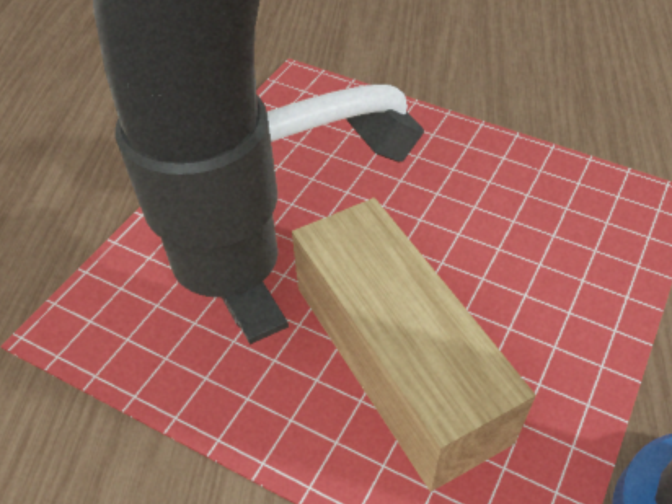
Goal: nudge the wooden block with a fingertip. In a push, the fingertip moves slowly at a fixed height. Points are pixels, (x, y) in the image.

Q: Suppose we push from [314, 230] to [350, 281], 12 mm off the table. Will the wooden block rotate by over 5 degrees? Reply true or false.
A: false
